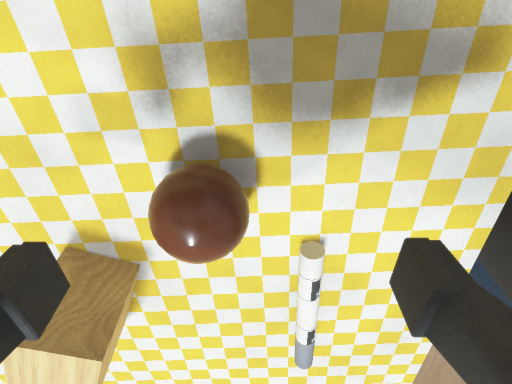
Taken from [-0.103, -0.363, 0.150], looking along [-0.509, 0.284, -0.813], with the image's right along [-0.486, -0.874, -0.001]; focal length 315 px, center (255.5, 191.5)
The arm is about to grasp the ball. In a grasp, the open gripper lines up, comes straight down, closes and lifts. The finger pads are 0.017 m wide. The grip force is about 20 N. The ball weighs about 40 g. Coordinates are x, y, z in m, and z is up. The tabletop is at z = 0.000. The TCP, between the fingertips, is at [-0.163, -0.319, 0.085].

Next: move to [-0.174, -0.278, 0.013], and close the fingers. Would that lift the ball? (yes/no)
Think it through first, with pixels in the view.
Open fingertips: [89, 200] and [276, 198]
Their height above the table: 0.013 m
Way in: clear.
The fingers overlap it by 0.037 m from their tips.
Width at the pads: 0.050 m
Once gripped, the pads press on it head-on.
Weight: about 40 g
Center of mass: [200, 213], 0.000 m horizontally from the middle of where it's gripped
The pads can hold that.
Answer: yes
